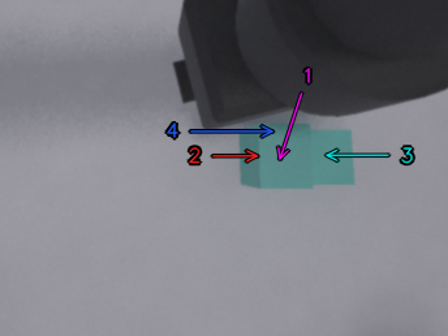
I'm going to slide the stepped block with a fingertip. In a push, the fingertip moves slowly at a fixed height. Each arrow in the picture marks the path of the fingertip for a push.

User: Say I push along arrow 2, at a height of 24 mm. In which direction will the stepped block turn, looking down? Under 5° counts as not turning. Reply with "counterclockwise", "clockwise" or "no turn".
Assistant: no turn

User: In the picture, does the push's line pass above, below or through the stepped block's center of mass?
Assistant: Through it

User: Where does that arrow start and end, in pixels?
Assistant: From (212, 156) to (257, 155)
